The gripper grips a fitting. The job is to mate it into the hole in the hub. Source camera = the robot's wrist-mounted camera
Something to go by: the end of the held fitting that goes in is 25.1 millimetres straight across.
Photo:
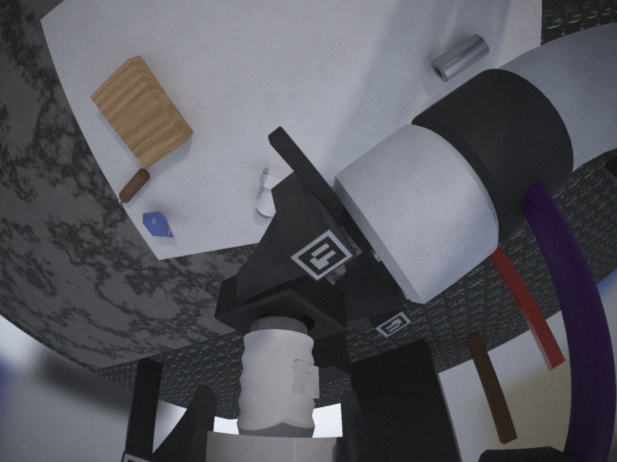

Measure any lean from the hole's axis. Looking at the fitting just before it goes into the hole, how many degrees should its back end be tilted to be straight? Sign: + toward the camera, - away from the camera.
+2°

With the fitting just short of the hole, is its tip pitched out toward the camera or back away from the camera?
Out toward the camera

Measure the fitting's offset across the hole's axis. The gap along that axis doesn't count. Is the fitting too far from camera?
No

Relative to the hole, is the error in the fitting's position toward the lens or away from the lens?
Toward the lens

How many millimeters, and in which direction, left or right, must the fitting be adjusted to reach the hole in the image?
2.9 mm, right
